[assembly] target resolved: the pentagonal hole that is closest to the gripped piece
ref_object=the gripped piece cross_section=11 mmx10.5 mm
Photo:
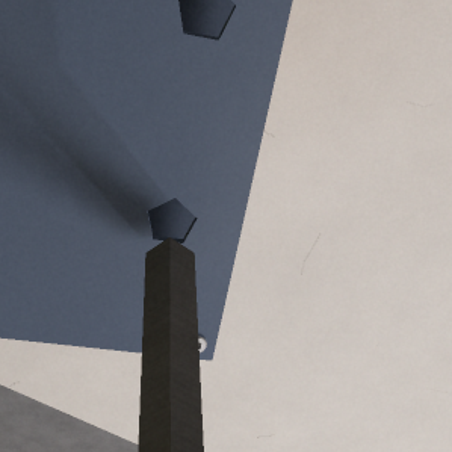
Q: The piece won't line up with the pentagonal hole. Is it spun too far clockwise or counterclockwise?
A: It's spun 10° too far counterclockwise.

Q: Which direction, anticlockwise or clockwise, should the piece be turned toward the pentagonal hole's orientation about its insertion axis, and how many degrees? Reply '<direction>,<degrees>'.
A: clockwise,10

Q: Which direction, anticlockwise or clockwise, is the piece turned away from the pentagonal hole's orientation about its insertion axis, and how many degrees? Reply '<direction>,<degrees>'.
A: anticlockwise,10

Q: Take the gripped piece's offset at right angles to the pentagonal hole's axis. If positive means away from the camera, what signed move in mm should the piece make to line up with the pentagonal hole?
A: -4.0 mm

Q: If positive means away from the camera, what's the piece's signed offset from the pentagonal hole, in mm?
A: +4.0 mm

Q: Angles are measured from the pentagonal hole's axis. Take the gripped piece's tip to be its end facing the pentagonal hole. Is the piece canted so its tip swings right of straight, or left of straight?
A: Right

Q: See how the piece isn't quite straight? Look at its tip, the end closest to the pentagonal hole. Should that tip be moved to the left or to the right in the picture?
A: Left

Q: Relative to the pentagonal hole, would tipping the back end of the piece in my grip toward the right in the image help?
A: Yes

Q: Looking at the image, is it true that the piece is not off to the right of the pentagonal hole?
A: Yes

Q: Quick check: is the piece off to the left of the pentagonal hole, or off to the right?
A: It's off to the left.
